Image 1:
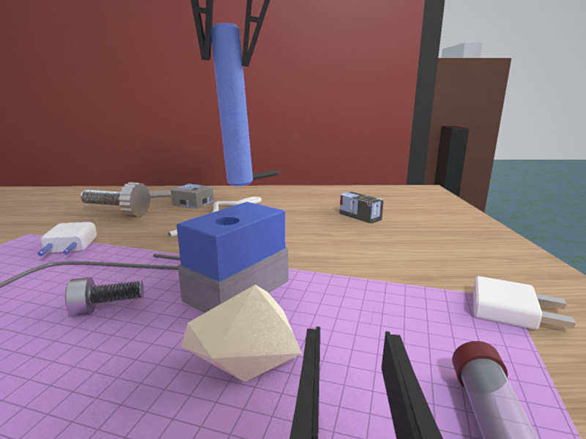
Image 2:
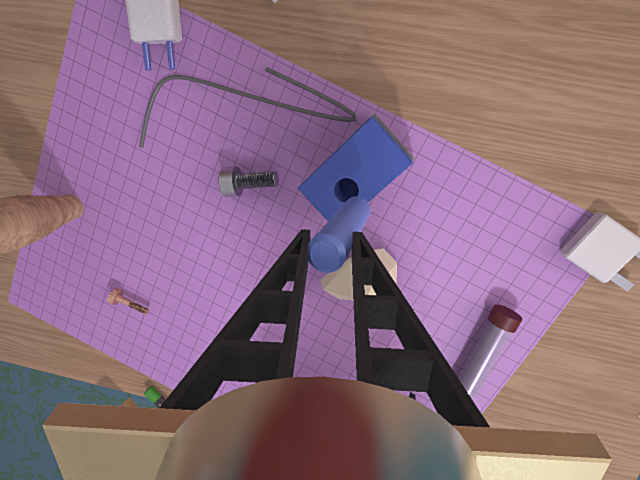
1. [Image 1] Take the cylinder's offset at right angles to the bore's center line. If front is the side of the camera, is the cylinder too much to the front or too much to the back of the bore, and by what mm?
Too much to the front, 6 mm.

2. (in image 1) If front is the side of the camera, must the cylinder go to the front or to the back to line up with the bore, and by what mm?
To the back, 6 mm.

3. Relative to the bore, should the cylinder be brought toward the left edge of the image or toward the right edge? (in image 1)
It should be brought toward the left edge.

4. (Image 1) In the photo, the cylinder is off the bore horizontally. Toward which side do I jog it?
The left side

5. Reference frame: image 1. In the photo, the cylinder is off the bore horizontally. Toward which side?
The right side

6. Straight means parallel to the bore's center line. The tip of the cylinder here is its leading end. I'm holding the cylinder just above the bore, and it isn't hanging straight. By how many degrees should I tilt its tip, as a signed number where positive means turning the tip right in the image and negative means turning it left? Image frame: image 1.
-3°

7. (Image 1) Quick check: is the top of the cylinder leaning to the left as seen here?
Yes.
